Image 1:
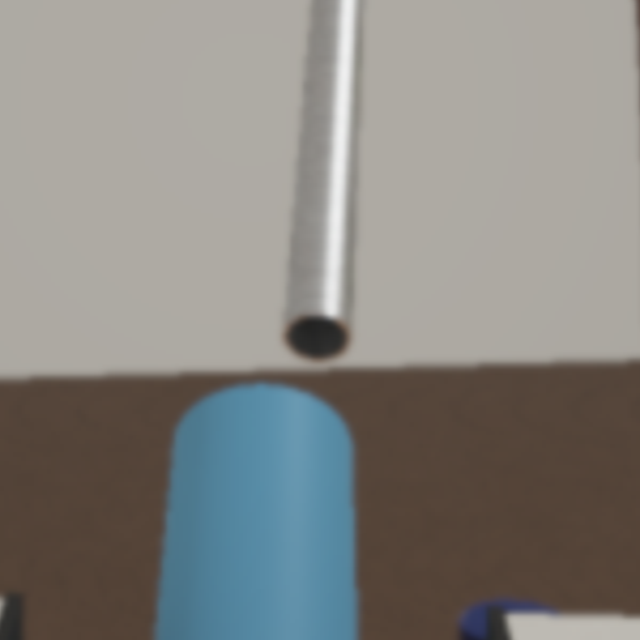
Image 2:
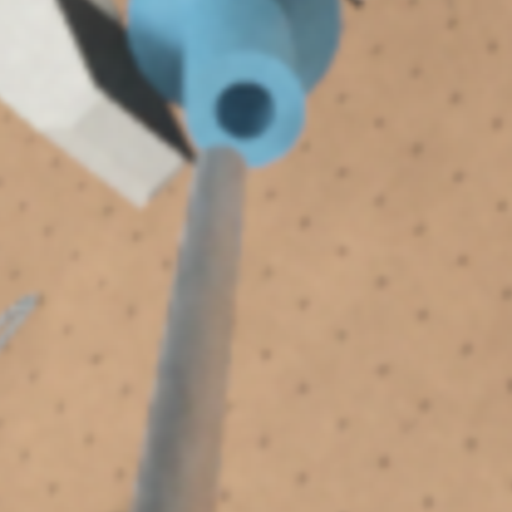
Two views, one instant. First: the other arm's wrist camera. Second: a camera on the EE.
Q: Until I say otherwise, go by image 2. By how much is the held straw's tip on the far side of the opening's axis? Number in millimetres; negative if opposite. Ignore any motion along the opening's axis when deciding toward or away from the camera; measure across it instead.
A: 2.4
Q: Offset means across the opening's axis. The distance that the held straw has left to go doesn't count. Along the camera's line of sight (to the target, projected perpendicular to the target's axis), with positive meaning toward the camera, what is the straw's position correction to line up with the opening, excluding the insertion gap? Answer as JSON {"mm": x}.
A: {"mm": 2.4}
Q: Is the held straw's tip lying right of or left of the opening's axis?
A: Left
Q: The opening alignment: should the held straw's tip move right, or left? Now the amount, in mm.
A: 2.8 mm right
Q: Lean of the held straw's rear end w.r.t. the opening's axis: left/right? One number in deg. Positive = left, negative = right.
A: 3.5
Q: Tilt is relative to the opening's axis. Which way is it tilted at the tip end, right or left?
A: right
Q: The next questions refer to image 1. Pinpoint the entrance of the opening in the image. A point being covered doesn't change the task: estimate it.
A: [262, 449]
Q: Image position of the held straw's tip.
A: [317, 337]
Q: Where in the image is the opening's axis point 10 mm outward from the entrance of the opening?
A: [266, 347]
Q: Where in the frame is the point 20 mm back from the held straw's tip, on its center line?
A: [327, 167]
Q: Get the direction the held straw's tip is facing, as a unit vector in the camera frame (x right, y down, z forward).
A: [-0.08, 0.60, -0.80]
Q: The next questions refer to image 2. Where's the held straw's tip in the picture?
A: [220, 170]
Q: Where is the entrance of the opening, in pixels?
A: [245, 110]
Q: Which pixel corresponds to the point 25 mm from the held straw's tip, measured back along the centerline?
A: [207, 267]
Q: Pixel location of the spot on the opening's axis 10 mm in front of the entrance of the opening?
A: [248, 139]
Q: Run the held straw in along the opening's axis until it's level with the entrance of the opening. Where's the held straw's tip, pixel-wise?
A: [218, 135]
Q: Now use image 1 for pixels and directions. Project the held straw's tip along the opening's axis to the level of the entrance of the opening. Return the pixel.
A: [317, 450]
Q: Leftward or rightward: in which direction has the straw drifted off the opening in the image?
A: Rightward
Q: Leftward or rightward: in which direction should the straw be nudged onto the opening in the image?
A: Leftward
